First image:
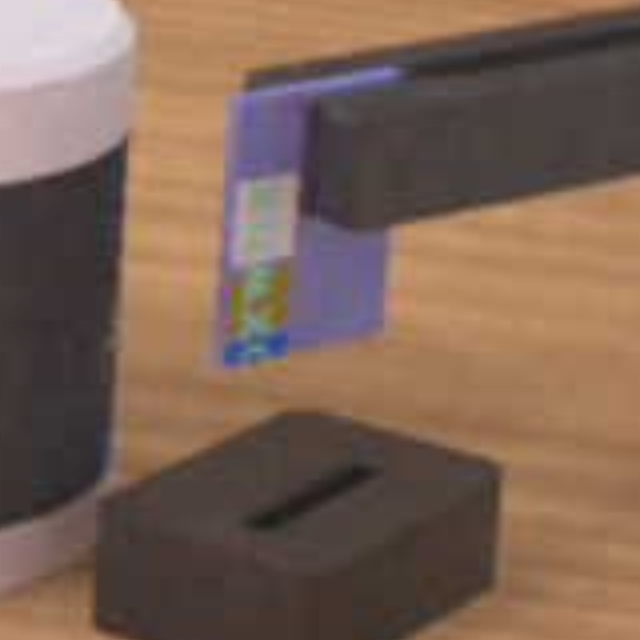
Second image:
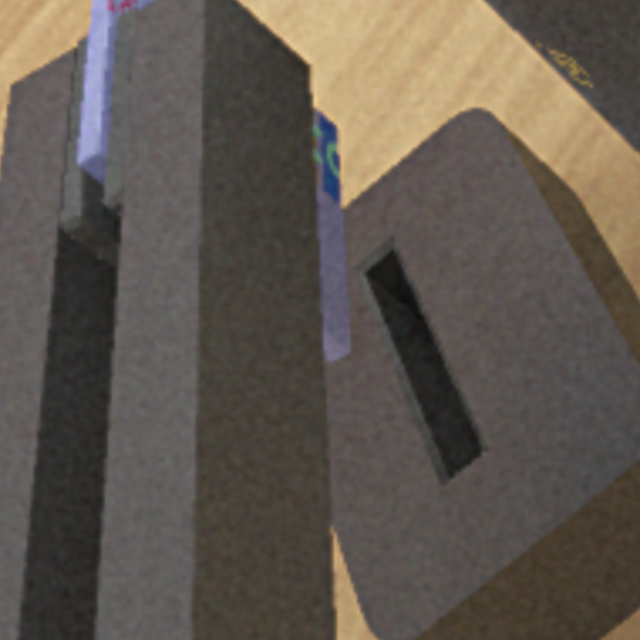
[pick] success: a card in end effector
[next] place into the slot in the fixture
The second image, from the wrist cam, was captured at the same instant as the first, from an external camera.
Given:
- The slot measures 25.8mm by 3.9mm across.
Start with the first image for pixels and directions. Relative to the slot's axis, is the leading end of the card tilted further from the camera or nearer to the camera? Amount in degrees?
0°
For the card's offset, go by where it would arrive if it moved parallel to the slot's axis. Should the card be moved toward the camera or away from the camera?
toward the camera
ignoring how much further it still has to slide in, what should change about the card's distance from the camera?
make it closer
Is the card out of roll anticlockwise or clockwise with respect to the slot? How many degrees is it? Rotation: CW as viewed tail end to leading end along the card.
17° clockwise
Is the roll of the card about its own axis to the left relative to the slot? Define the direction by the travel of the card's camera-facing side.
yes
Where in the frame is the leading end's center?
(298, 348)
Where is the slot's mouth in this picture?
(314, 493)
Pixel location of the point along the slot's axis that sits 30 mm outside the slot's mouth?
(331, 248)
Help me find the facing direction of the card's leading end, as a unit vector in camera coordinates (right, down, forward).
[-0.07, 0.97, 0.24]
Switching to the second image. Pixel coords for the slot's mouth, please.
(415, 352)
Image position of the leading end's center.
(335, 238)
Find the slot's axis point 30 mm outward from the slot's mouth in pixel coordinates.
(211, 185)
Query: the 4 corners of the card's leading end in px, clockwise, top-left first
(321, 137), (338, 127), (352, 353), (332, 363)
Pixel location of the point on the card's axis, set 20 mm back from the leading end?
(191, 118)
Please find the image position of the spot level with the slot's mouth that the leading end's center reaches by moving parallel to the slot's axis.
(445, 330)
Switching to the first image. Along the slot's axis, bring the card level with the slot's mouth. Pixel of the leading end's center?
(289, 485)
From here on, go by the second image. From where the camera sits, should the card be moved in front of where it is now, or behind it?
behind
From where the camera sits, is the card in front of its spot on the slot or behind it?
in front
